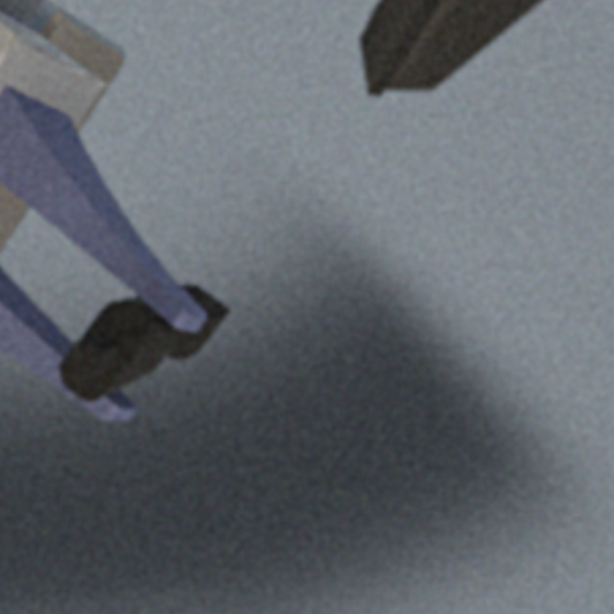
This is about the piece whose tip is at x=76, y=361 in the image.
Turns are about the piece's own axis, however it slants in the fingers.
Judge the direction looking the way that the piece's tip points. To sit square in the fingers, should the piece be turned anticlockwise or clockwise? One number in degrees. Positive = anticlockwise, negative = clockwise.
0
